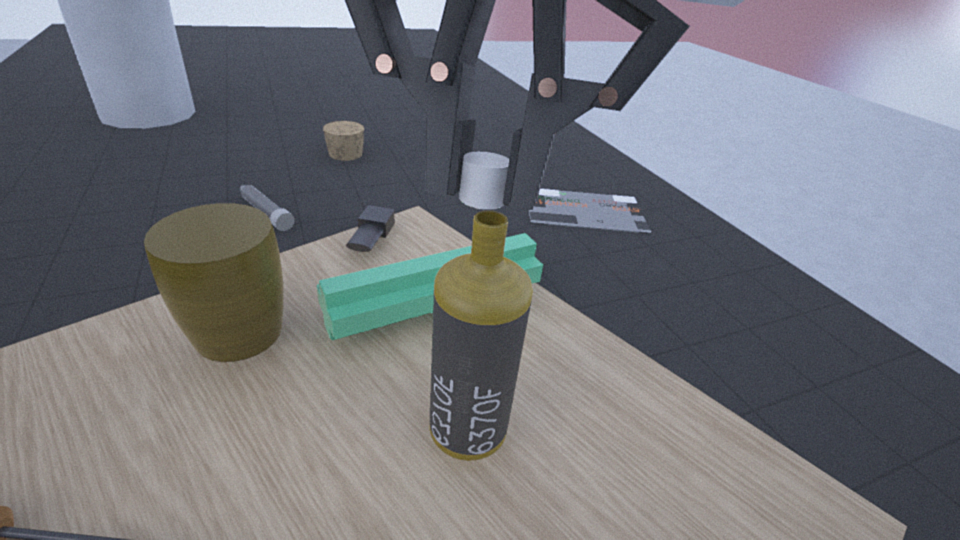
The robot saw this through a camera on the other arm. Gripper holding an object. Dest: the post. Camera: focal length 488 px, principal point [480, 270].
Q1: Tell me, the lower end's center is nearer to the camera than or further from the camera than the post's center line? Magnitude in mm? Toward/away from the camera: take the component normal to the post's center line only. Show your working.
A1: Lower end at [482, 200], post at [491, 218]
Gap along the axis ≈ 3.3 mm
Pushed straight on, it lands at [481, 209]
Its miss has a component of 7.5 px further from the camera
Scale that way ≈ 1.63 px/mm
Offset = 7.5 / 1.63 = 4.6 mm
So: further, 4.6 mm

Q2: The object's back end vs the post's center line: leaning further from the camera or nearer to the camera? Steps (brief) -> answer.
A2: If it were straight, the object would be seen about 62° from end-on
It's seen about 68° from end-on
Its back end leans 68 - 62 = 6° further from the camera, so its lower end points nearer to the camera
So: further
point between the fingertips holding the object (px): [483, 194]
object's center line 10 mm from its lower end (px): [486, 168]
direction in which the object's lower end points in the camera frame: [-0.13, 0.85, 0.51]
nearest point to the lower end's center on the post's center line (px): [492, 208]
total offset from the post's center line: 5.6 mm
